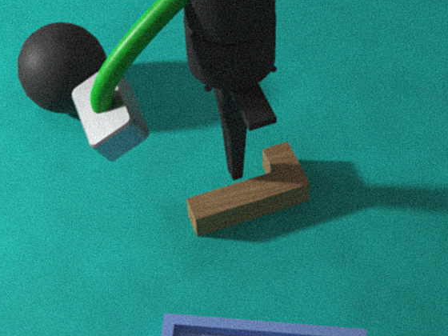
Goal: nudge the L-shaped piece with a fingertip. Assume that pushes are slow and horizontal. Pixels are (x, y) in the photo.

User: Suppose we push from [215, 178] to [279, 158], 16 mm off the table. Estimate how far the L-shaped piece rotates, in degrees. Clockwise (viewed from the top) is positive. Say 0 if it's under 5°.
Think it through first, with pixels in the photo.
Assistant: In the photo, it goes mostly right.
The center of mass is at [255, 192]. Projected to the push's height, it's at [254, 188].
The push's line passes above the center of mass.
Pushing right, above the center of mass, turns it clockwise.
Answer: 9
